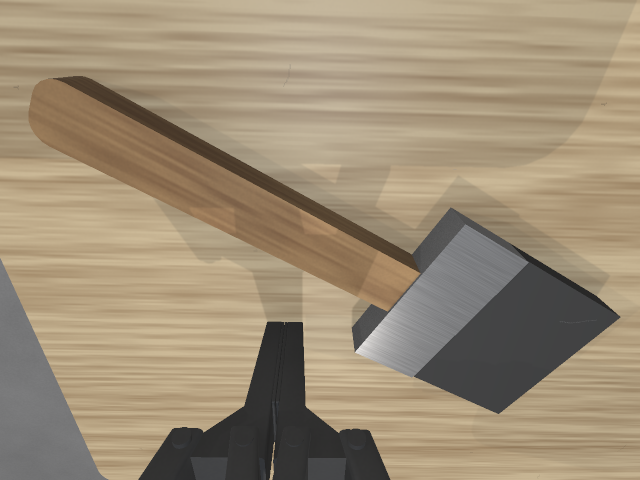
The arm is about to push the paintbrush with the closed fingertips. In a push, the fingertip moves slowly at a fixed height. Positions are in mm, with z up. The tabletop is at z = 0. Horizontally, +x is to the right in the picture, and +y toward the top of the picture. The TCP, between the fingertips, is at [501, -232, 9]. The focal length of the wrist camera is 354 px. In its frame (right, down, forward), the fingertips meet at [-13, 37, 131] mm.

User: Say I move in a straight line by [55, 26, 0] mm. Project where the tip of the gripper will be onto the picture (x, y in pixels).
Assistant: [445, 282]

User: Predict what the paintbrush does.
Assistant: It slides along with almost no turn.

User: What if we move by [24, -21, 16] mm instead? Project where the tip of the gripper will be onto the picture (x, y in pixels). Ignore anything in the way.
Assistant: [351, 415]

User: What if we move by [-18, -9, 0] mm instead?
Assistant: [239, 359]
